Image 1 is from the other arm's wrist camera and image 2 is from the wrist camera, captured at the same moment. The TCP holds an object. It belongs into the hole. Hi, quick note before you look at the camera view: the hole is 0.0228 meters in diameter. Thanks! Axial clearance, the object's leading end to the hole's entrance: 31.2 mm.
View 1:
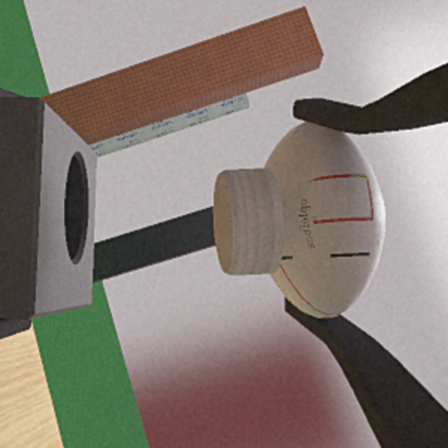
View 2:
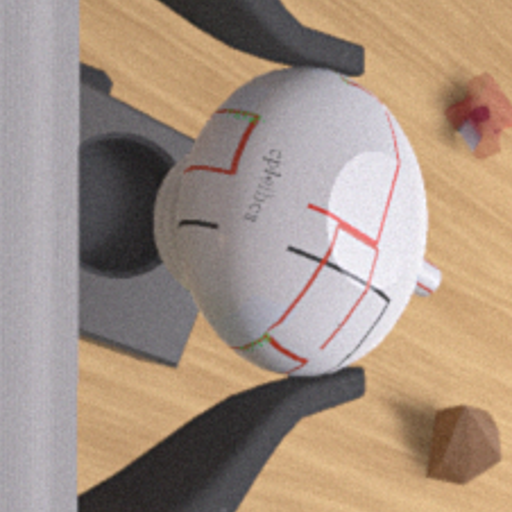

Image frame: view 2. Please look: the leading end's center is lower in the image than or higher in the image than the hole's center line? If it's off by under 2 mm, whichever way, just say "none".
lower
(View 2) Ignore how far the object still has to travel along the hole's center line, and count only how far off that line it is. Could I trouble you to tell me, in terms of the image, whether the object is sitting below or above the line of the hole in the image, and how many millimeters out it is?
Below, 2.7 mm
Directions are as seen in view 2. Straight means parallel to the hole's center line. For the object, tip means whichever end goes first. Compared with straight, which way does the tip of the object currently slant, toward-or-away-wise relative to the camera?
Toward the camera
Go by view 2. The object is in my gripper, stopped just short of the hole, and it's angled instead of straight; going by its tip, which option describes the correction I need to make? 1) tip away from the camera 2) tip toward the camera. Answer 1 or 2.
1
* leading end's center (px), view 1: (222, 222)
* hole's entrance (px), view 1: (77, 207)
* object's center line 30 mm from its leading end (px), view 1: (362, 216)
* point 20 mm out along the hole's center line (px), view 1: (169, 209)
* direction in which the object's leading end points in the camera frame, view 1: [-1.00, 0.04, -0.03]
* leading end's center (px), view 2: (214, 221)
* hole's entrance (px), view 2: (122, 205)
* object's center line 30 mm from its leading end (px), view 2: (369, 220)
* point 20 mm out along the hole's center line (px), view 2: (178, 203)
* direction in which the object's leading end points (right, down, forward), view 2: [-0.82, 0.01, 0.58]
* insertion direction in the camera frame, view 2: [-0.68, 0.02, 0.73]
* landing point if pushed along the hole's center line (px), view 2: (122, 221)
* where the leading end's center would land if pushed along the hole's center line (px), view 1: (78, 219)
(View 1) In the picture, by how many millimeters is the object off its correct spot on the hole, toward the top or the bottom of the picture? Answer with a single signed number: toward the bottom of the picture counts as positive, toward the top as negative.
+2.6 mm
